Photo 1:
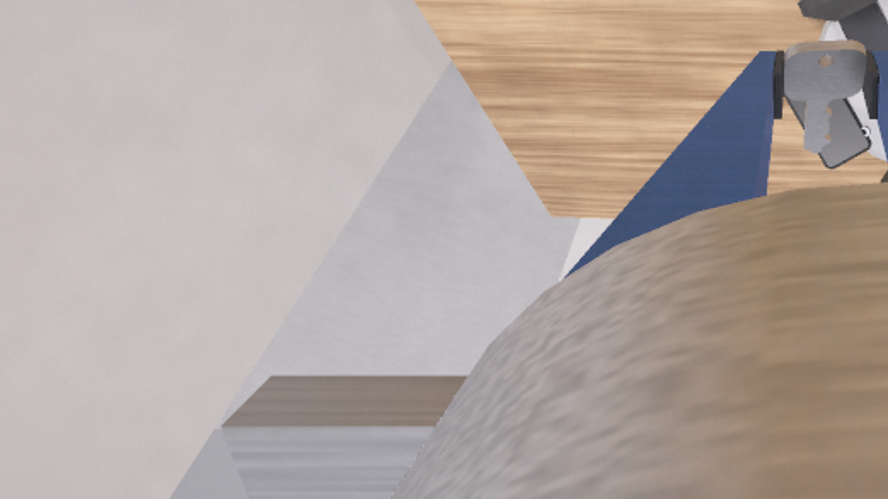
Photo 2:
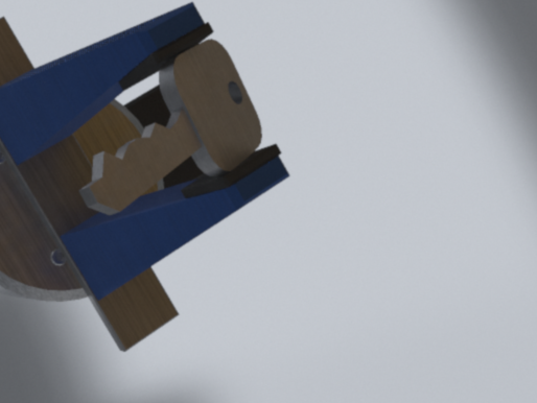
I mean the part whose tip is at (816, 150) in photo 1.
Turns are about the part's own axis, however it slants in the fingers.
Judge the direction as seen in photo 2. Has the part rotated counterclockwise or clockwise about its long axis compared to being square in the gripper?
clockwise
